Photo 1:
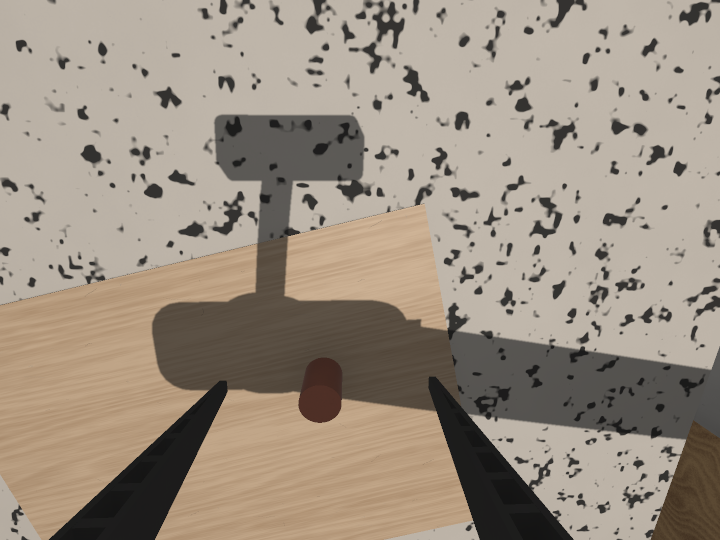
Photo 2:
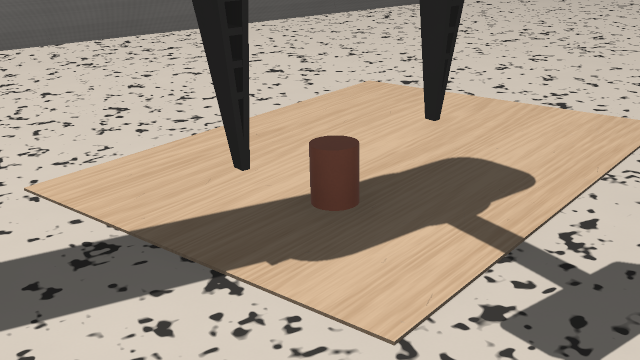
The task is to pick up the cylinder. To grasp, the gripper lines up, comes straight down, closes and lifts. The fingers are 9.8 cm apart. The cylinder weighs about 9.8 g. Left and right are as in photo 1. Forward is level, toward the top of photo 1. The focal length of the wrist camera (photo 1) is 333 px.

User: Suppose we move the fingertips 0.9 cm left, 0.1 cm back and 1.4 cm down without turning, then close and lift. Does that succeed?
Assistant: No

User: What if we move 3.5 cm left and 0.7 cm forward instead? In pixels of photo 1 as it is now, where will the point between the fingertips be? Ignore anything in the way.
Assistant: (256, 372)

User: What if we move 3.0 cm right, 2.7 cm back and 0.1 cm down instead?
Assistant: (389, 428)

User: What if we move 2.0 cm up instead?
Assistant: (326, 411)

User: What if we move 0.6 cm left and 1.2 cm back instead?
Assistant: (318, 405)

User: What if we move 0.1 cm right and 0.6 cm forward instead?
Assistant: (331, 372)
